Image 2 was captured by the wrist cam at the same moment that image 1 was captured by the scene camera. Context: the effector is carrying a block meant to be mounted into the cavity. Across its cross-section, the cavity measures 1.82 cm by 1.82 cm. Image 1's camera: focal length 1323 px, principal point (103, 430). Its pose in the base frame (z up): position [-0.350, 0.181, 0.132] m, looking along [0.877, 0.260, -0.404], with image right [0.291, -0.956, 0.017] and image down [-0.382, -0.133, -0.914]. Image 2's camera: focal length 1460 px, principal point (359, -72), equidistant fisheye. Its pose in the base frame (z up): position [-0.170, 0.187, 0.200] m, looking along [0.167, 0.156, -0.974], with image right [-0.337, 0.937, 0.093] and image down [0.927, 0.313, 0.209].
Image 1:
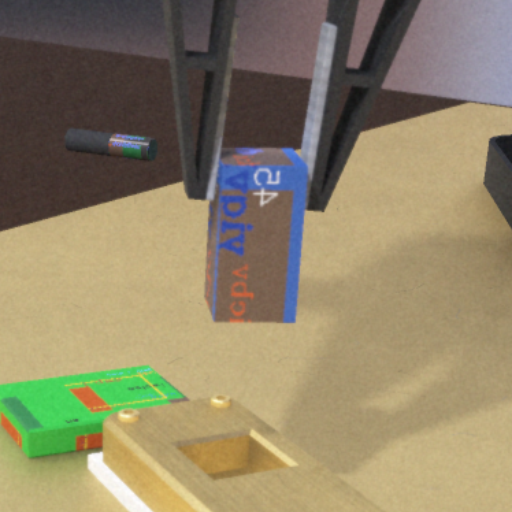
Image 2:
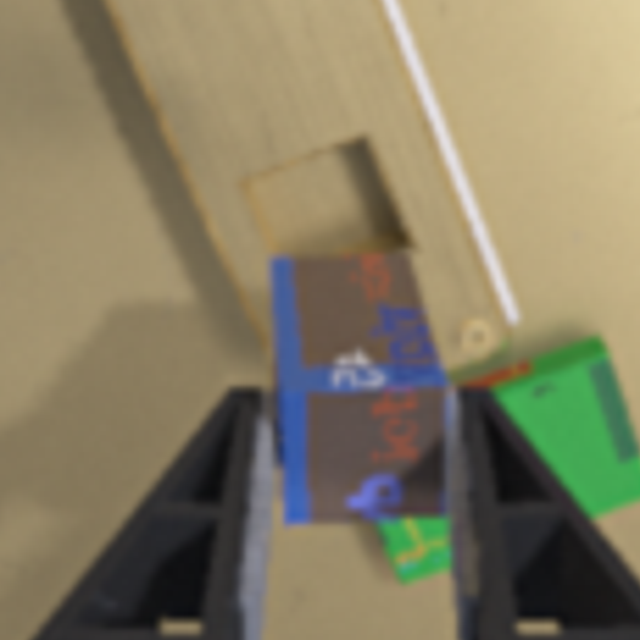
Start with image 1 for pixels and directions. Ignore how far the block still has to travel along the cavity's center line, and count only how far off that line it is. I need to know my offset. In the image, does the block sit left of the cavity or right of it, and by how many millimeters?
Right of it, 1 mm
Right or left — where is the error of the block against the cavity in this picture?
Right
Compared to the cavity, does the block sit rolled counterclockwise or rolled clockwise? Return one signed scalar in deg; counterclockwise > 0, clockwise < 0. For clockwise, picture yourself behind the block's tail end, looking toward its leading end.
-21
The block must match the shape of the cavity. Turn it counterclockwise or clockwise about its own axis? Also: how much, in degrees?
counterclockwise, 21 deg
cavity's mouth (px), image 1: (233, 453)
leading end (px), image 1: (248, 309)
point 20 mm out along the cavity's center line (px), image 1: (239, 365)
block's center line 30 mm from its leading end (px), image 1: (258, 161)
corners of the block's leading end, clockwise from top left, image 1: (204, 297), (281, 297), (295, 322), (214, 322)
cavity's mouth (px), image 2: (327, 219)
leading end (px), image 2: (339, 315)
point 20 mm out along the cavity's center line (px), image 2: (339, 281)
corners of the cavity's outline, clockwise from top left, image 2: (241, 186), (366, 139), (411, 250), (290, 295)
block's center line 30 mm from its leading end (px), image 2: (363, 452)
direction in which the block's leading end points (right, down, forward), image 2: [-0.09, -0.21, 0.97]
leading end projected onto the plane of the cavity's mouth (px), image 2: (320, 207)
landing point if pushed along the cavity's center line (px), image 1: (239, 457)
